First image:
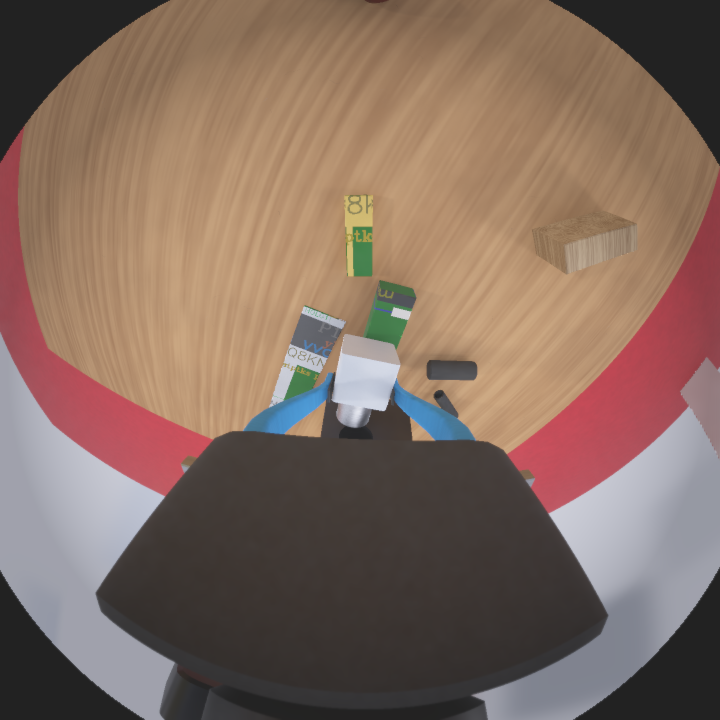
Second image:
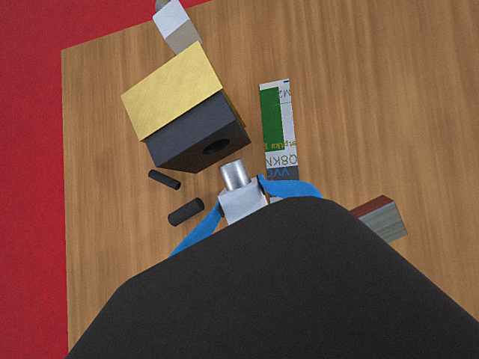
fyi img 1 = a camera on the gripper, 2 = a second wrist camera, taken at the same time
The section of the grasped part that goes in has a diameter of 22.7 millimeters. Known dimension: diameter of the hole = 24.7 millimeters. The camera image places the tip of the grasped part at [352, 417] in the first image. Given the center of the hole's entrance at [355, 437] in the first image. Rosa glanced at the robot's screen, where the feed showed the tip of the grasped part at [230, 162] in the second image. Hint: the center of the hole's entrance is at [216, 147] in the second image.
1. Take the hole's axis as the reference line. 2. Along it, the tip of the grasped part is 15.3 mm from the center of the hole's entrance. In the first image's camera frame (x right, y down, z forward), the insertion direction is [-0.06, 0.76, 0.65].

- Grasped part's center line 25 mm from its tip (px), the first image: [360, 387]
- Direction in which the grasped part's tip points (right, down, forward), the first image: [-0.22, 0.88, 0.43]
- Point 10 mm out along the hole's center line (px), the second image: [221, 157]
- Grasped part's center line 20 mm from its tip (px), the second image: [238, 184]
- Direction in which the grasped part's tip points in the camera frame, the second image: [-0.34, -0.93, -0.14]
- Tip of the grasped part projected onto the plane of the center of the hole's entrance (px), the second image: [222, 146]
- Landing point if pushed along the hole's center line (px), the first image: [351, 430]
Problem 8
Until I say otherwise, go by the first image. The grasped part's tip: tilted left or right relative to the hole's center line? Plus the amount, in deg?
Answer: 9 degrees left
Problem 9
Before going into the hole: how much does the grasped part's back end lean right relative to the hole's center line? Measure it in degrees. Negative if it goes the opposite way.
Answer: 9
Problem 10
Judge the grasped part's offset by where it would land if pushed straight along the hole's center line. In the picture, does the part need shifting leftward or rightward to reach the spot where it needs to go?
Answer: It needs shifting rightward.
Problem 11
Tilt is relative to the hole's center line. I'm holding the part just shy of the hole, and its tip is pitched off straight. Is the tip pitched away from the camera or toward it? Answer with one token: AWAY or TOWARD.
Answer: TOWARD
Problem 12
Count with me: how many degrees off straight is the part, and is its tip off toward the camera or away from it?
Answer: 15 degrees, toward the camera.
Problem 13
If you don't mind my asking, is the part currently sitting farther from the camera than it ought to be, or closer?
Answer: farther
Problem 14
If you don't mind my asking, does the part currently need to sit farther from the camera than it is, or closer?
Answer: closer
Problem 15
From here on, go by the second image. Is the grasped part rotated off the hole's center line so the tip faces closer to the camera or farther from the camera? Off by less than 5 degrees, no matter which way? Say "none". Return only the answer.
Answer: Closer
